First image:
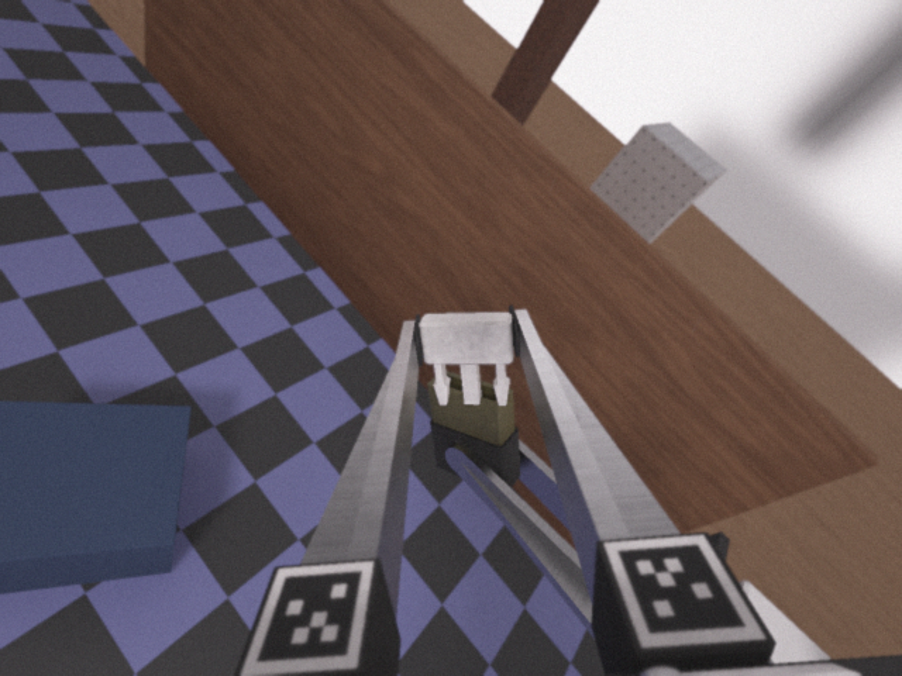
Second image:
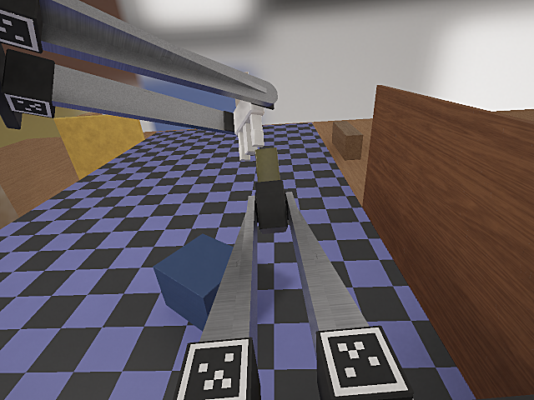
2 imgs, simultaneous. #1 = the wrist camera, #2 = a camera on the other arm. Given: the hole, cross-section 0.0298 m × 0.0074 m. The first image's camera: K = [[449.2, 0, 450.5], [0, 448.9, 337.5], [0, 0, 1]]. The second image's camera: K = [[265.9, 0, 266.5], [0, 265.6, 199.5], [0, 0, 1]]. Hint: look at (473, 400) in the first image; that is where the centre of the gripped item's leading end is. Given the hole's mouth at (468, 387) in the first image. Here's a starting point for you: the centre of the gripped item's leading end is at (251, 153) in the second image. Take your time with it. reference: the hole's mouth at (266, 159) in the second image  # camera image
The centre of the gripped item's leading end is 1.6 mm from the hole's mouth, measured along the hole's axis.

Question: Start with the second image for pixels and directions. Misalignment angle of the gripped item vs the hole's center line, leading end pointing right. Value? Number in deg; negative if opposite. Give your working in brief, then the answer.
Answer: Leading end at (251, 153)
30 mm back along its center line: (247, 108)
If it were straight, that would be at (247, 108)
The difference has a component of 0.0 px left
At about 1.59 px/mm, that's 0.0 / 1.59 = 0.0 mm
Its tail end leans asin(0.0 / 30) = 0° that way
Final answer: 0

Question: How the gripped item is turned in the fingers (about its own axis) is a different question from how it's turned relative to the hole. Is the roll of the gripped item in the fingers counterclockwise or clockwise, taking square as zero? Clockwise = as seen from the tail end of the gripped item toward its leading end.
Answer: clockwise

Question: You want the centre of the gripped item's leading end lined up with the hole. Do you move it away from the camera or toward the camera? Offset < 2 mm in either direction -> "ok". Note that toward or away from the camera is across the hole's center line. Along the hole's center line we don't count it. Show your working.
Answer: The second image: leading end at (251, 153), hole at (266, 159)
The first image: leading end at (473, 400), hole at (468, 387)
Let g be the gap along the axis, d the offset away from the second image's camera, and s the offset to the right in the second image
s ≈ -9.2 mm
In the second image it looks 4.3 mm out along the axis: 0.94 g - 0.35 d - 0.01 s = 4.3
In the first image it looks 1.2 mm across the axis (right is positive): -0.82 d + 0.57 s = 1.2
Solving: g = 1.6 mm, d = -7.9 mm
Final answer: away

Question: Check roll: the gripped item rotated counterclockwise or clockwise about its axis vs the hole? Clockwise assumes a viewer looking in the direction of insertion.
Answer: counterclockwise
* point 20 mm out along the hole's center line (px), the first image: (464, 344)
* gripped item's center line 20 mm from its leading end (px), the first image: (468, 355)
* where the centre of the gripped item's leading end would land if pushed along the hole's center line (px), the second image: (251, 156)
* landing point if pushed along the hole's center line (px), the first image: (473, 403)

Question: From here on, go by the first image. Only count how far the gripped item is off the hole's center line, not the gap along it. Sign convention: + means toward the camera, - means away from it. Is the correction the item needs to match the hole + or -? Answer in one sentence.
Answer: The correction is -.

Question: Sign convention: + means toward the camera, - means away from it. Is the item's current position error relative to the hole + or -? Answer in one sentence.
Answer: The error is +.
